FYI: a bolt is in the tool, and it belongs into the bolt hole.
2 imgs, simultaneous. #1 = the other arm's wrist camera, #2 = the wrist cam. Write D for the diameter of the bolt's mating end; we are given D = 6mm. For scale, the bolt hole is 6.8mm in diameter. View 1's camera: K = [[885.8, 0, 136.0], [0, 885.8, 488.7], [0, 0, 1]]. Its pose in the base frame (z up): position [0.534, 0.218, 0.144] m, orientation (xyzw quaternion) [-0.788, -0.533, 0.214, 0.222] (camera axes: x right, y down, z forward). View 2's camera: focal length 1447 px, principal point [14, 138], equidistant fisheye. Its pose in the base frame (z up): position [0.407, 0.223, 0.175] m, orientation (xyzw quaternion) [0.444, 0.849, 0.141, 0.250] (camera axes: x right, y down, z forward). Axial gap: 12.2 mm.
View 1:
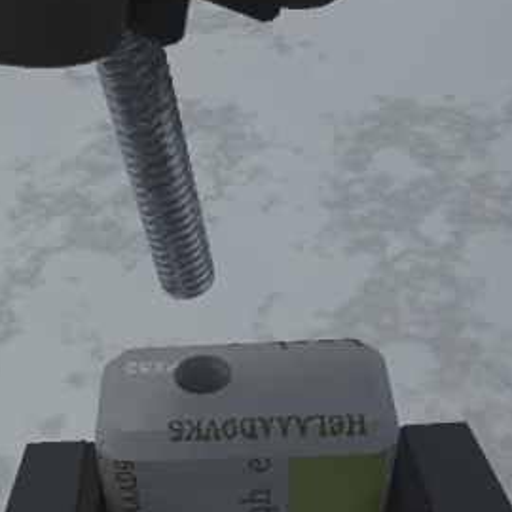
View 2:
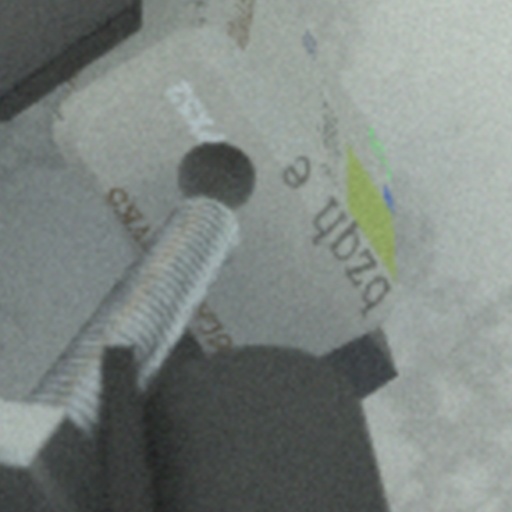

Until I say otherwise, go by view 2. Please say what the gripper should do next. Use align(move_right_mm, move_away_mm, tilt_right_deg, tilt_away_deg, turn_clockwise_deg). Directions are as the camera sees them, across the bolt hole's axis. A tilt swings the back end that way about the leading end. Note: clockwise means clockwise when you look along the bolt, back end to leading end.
align(0.1, 1.3, 13, -1, 0)
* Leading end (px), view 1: [188, 280]
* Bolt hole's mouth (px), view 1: [202, 374]
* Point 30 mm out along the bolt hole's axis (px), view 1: [188, 118]
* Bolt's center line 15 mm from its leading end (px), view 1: [157, 163]
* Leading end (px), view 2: [205, 230]
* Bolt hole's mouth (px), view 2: [216, 177]
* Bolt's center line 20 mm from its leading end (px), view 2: [112, 358]
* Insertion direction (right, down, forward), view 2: [0.21, -0.41, 0.89]
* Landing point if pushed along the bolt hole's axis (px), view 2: [217, 164]
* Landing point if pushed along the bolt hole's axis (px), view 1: [194, 370]

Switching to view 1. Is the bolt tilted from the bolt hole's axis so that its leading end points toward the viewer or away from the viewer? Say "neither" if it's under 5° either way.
Away

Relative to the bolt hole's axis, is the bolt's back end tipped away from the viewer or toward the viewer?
Toward
